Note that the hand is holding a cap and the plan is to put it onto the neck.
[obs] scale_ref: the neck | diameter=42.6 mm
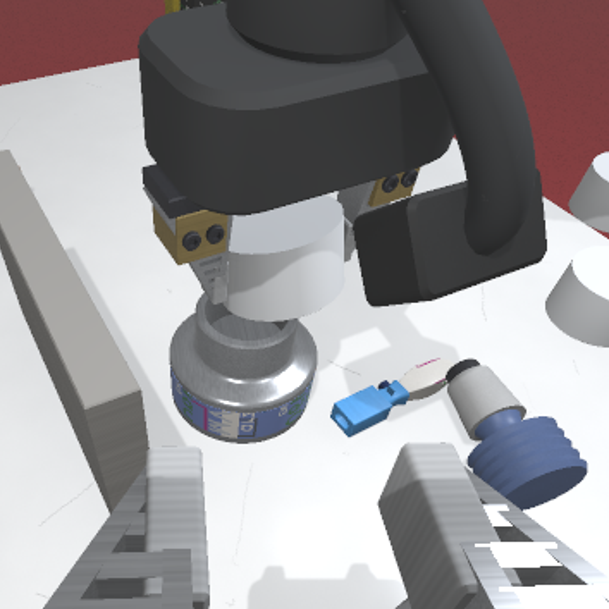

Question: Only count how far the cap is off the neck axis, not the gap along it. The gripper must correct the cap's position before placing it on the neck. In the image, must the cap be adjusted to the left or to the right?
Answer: To the left

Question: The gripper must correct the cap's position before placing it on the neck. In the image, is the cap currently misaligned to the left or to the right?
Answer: To the right

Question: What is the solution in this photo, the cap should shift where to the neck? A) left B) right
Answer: A

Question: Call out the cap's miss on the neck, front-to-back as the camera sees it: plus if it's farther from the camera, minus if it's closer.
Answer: +2 mm

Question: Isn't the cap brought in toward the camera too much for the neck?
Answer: No

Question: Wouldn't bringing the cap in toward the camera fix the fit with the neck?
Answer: Yes

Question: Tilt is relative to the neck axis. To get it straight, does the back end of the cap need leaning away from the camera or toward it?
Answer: Toward the camera

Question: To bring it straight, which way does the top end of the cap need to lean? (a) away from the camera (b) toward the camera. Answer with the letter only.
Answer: b

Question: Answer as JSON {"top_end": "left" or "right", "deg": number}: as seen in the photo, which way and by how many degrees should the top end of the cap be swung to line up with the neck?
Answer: {"top_end": "right", "deg": 13}

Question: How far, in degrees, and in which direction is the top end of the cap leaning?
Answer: 13° to the left

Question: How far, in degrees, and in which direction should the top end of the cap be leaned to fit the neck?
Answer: 13° to the right
